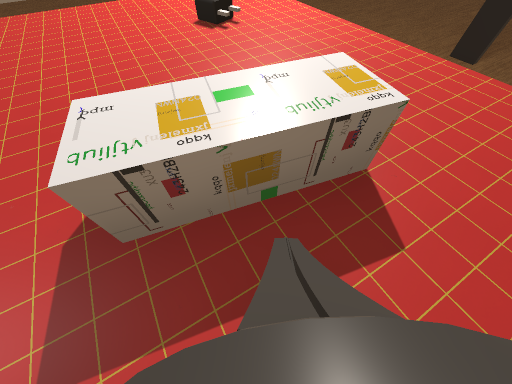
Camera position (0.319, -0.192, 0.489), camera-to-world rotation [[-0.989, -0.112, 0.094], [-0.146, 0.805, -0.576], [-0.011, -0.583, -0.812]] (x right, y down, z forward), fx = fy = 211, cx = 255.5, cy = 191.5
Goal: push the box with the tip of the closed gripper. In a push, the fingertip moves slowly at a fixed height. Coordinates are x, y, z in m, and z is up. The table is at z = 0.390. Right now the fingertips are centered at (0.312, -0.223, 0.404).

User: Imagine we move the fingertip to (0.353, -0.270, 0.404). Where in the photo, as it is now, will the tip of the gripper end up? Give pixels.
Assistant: (217, 161)

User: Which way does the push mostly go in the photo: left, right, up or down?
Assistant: up

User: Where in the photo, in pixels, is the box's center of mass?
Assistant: (242, 139)

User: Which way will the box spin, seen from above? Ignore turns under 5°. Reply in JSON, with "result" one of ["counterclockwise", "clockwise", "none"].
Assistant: {"result": "clockwise"}
